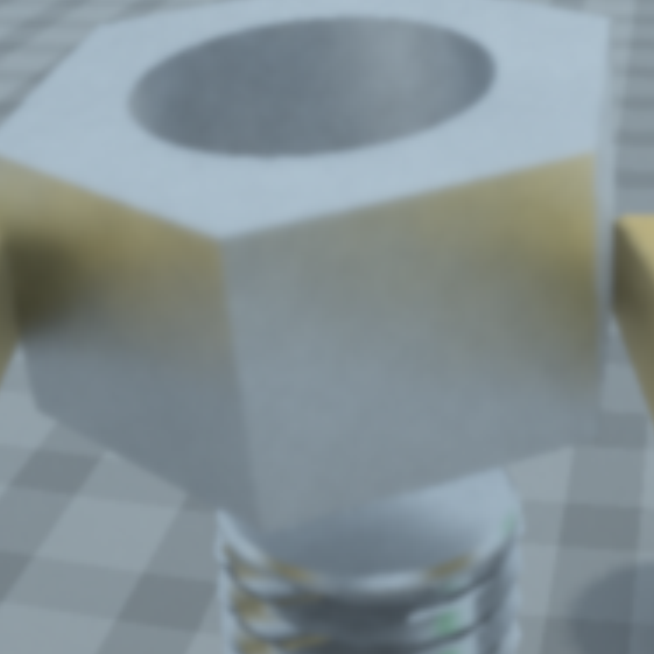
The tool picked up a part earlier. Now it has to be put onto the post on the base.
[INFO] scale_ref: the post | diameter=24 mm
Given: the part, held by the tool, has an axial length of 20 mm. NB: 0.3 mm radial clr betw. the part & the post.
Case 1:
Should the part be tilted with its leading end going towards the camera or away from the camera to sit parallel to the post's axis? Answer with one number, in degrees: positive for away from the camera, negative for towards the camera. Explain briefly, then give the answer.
If it were straight, the part would be seen about 63° from end-on
It's seen about 58° from end-on
Its tail end leans 63 - 58 = 5° towards the camera, so its leading end points away from the camera
Final answer: -5
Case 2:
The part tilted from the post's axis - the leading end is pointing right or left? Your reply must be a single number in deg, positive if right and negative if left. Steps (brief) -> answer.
Leading end at (339, 341)
20 mm back along its center line: (311, 85)
If it were straight, that would be at (330, 76)
The difference has a component of 19.1 px left
At about 14.98 px/mm, that's 19.1 / 14.98 = 1.3 mm
Its tail end leans asin(1.3 / 20) = 4° that way, so its leading end points right
Final answer: +4
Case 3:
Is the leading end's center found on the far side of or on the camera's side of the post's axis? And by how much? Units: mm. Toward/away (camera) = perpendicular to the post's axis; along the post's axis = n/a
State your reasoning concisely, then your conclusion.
Leading end at (339, 341), post at (367, 492)
Gap along the axis ≈ 13.1 mm
Pushed straight on, it lands at (343, 494)
Its miss has a component of 0.8 px towards the camera
Scale that way ≈ 7.14 px/mm
Offset = 0.8 / 7.14 = 0.1 mm
Final answer: Camera's side, 0.1 mm
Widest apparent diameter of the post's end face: 286 px
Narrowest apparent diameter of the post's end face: 155 px
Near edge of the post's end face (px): (370, 576)
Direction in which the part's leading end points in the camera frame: [0.09, 0.93, 0.36]
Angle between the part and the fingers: 82°
